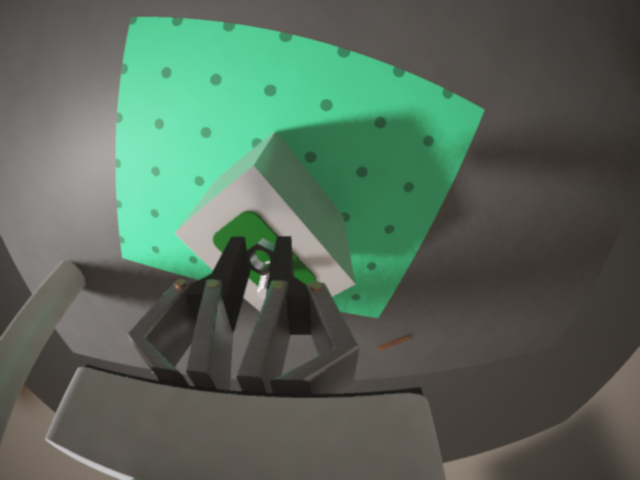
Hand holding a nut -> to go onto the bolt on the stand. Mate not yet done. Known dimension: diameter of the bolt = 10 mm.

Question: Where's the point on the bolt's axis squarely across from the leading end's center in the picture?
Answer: [264, 296]
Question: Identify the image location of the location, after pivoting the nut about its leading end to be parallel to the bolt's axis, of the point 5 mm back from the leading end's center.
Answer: [263, 259]
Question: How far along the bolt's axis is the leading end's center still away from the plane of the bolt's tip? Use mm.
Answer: 2.3 mm
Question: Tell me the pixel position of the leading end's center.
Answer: [265, 254]
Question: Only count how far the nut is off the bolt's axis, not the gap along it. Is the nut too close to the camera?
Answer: Yes.
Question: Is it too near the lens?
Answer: Yes
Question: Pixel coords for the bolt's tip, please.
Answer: [264, 294]
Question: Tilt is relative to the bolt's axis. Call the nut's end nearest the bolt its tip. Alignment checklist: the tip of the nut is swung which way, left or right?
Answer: right
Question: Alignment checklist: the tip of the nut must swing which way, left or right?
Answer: left
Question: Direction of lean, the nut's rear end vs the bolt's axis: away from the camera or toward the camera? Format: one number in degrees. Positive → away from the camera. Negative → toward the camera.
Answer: -10.7
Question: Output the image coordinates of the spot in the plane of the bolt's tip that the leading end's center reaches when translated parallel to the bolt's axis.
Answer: [265, 251]
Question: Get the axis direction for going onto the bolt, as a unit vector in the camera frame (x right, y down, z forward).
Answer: [-0.01, -0.54, 0.84]
